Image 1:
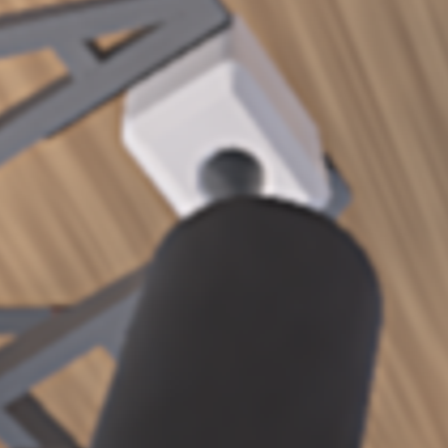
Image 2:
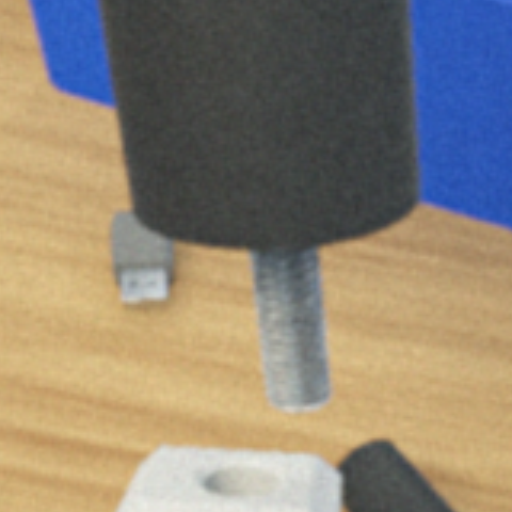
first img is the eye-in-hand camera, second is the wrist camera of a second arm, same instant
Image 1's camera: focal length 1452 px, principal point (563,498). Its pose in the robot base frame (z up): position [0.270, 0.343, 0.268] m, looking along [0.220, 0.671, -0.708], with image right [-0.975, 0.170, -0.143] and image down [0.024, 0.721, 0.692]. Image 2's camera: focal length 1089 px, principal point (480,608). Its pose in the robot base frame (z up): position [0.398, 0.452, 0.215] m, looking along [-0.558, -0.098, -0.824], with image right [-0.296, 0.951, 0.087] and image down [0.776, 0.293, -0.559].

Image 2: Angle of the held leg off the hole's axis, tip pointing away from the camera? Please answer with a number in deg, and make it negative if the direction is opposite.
7
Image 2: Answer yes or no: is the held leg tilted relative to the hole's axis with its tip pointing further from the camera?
yes
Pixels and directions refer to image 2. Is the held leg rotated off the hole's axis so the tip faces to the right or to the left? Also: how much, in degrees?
right, 5°
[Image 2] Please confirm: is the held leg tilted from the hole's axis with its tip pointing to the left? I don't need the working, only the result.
no
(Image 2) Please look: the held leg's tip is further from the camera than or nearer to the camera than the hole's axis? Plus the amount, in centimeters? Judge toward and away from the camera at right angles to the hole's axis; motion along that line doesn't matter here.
further, 0.17 cm
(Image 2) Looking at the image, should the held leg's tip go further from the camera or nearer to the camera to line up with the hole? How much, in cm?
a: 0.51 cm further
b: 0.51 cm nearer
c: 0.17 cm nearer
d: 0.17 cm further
c
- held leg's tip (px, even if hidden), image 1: (283,231)
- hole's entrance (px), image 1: (234,179)
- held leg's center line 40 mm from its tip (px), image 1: (238,418)
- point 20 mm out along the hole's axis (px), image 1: (240,254)
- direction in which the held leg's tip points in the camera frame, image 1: [-0.06, -0.55, 0.83]
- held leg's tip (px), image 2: (299,396)
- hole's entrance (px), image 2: (241,476)
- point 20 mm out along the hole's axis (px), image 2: (232,257)
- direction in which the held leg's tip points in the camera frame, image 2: [-0.01, 0.76, 0.65]
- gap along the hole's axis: 0.72 cm
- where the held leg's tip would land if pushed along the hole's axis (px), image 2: (300,468)
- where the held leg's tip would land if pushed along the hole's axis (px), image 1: (280,205)
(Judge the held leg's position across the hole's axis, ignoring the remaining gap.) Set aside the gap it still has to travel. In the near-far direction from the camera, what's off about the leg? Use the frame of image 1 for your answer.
It's too far from the camera.
